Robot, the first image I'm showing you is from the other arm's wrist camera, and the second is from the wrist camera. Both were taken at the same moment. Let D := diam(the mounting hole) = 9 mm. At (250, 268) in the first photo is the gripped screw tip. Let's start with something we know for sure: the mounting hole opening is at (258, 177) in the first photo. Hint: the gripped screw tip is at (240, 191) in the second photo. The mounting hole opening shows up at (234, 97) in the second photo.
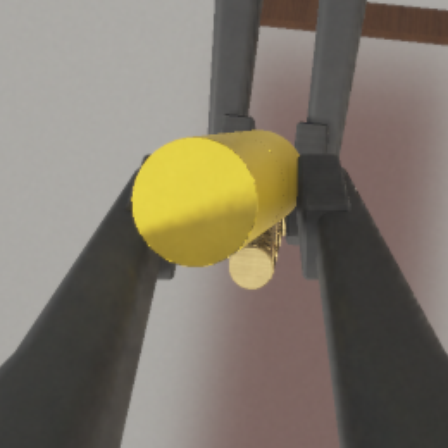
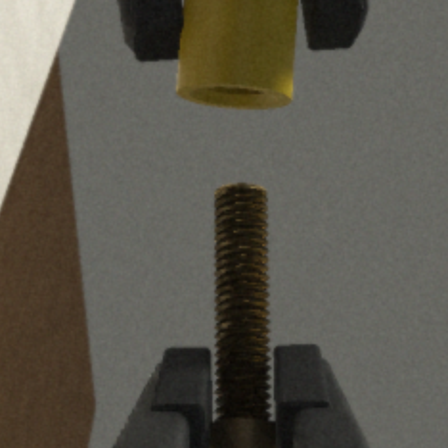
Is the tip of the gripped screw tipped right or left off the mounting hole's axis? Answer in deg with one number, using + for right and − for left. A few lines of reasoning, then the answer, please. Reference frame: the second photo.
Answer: Tip at (240, 191)
30 mm back along its center line: (243, 400)
If it were straight, that would be at (225, 402)
The difference has a component of 16.7 px right
At about 7.22 px/mm, that's 16.7 / 7.22 = 2.3 mm
Its back end leans asin(2.3 / 30) = 4° that way, so its tip points left
Answer: -4
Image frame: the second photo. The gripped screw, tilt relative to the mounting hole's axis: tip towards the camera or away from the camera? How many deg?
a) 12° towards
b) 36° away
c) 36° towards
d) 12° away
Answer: d
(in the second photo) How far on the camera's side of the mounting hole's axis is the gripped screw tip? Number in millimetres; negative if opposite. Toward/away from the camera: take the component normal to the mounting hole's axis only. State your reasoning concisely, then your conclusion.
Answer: Tip at (240, 191), mounting hole at (234, 97)
Gap along the axis ≈ 10.2 mm
Pushed straight in, it lands at (245, 121)
Its miss has a component of 23.5 px away from the camera
Scale that way ≈ 1.45 px/mm
Offset = 23.5 / 1.45 = 16.2 mm
Answer: -16.2
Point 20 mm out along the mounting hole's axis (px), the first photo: (276, 170)
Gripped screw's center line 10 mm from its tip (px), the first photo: (256, 248)
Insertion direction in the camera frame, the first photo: [-0.16, -0.10, -0.98]
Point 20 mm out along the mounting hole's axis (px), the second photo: (222, 248)
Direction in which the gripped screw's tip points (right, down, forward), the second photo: [-0.02, -0.94, 0.33]
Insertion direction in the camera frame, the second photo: [0.07, -0.99, 0.14]
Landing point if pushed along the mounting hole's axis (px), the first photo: (240, 277)
